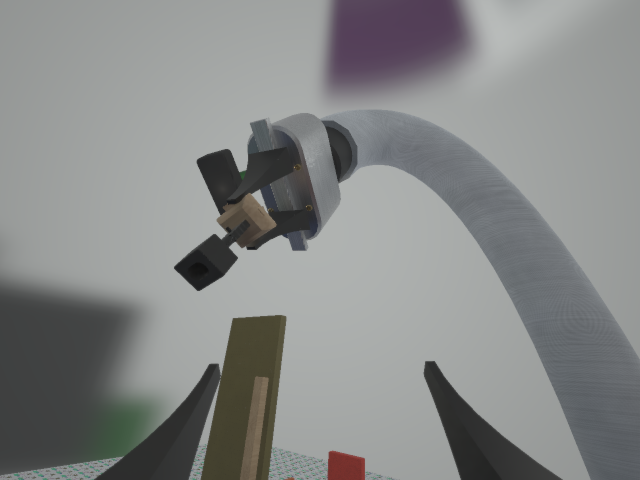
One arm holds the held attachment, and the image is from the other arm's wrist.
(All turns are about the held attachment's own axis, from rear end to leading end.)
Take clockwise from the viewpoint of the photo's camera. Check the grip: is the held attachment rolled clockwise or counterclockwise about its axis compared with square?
counterclockwise
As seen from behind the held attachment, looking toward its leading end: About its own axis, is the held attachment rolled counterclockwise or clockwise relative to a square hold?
clockwise
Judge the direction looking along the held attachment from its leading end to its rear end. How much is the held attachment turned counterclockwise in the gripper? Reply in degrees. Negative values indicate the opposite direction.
24
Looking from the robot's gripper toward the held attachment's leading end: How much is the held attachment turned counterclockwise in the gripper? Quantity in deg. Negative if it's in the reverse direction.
-24
